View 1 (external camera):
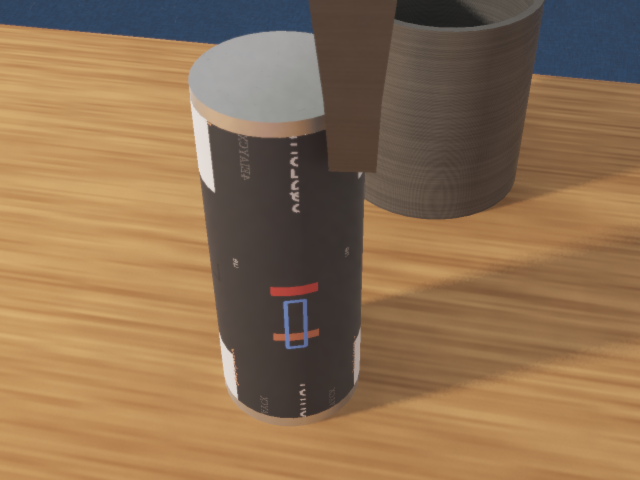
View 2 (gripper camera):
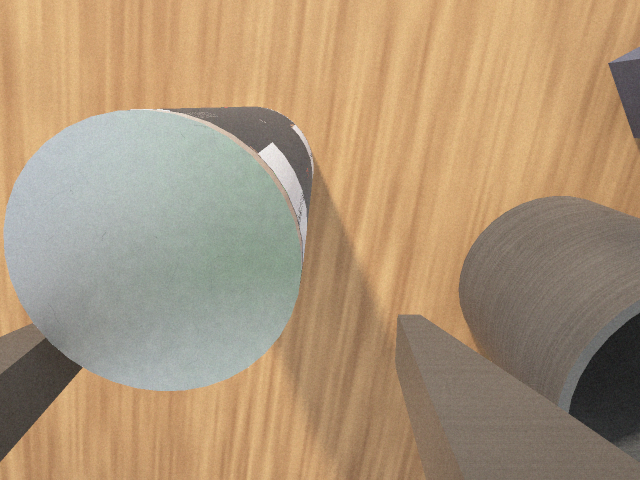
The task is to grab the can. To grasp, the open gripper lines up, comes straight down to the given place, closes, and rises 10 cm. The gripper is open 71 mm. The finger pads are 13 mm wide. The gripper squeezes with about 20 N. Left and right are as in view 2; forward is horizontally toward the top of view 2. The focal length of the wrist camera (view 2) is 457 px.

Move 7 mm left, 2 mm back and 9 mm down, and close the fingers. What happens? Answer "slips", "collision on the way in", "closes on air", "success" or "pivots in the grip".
slips

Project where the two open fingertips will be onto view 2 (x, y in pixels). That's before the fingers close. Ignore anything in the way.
(73, 329) and (361, 329)
